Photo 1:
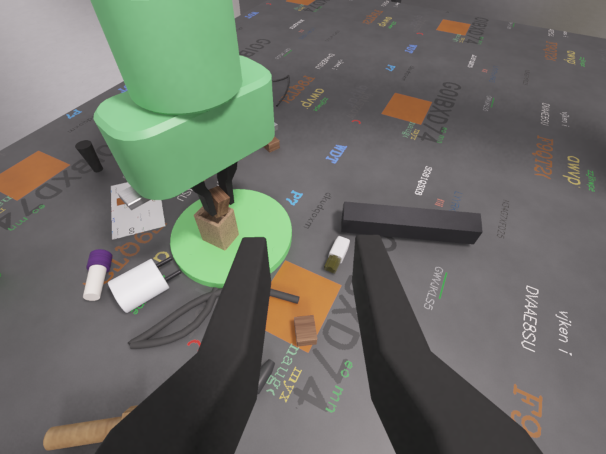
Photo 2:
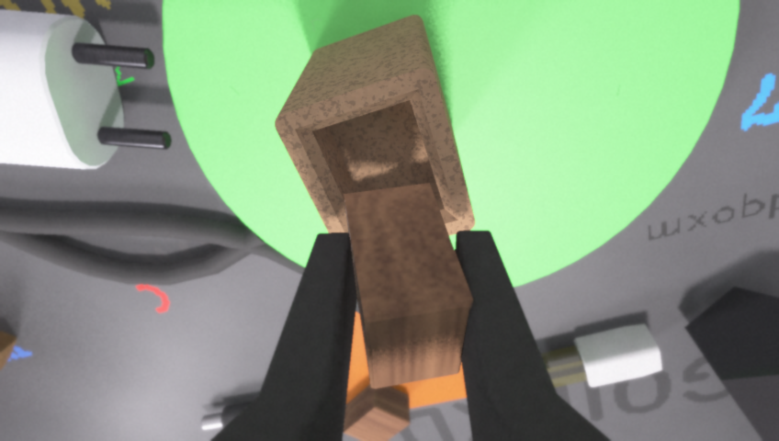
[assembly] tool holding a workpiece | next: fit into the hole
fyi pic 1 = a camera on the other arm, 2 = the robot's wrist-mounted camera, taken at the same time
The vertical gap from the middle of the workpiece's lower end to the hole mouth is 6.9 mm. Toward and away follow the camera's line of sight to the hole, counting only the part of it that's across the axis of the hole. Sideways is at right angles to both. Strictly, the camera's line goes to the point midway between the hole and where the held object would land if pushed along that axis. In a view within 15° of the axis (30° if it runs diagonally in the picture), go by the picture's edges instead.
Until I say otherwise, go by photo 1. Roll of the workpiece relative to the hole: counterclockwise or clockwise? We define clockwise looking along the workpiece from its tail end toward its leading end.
Clockwise
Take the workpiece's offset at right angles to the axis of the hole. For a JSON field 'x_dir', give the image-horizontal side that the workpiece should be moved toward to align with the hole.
left
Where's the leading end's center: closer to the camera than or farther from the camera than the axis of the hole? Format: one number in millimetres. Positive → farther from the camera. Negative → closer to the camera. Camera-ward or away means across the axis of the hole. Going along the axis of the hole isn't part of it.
-4.2
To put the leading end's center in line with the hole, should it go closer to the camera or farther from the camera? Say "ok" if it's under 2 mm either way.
Farther
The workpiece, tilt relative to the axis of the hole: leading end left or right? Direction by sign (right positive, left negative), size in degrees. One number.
-14
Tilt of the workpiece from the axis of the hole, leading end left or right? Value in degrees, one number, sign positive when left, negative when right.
14
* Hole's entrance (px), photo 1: (213, 212)
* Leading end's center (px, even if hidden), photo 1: (216, 209)
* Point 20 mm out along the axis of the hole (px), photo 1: (209, 197)
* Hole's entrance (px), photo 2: (381, 177)
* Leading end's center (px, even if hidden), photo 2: (387, 227)
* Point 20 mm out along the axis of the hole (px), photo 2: (377, 255)
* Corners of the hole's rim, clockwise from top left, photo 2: (310, 136), (410, 104), (445, 214), (357, 237)
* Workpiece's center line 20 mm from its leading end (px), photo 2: (415, 340)
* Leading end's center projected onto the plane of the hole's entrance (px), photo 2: (388, 203)
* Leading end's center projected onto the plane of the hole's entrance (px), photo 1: (217, 214)
